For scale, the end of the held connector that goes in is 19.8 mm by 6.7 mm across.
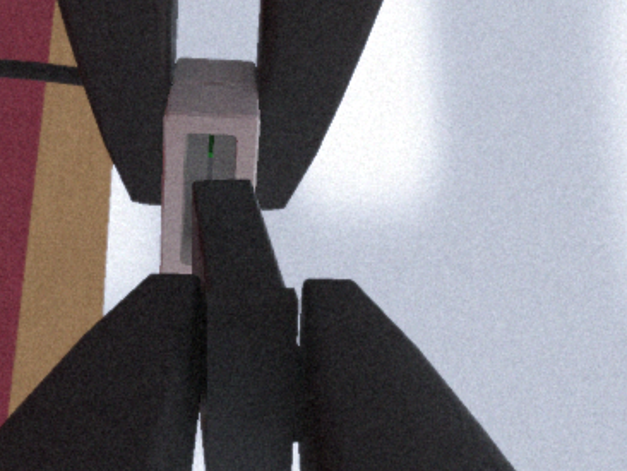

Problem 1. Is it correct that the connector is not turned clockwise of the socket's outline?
Yes

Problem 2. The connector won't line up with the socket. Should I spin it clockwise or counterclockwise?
Spin it 2° clockwise.

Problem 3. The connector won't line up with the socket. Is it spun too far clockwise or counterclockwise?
It's spun 2° too far counterclockwise.

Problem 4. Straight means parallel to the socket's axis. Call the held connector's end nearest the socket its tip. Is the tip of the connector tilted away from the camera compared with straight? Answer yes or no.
yes

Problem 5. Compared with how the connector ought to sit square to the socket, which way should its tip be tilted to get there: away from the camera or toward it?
Toward it

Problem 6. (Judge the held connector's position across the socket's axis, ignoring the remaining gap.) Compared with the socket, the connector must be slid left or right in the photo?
Left

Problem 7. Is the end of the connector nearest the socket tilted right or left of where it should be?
left

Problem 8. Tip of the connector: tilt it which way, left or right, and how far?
6° to the right

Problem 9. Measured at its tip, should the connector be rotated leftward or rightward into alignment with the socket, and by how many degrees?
Rightward, 6°

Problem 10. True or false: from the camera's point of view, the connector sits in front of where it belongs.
True

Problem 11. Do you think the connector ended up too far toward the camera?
Yes
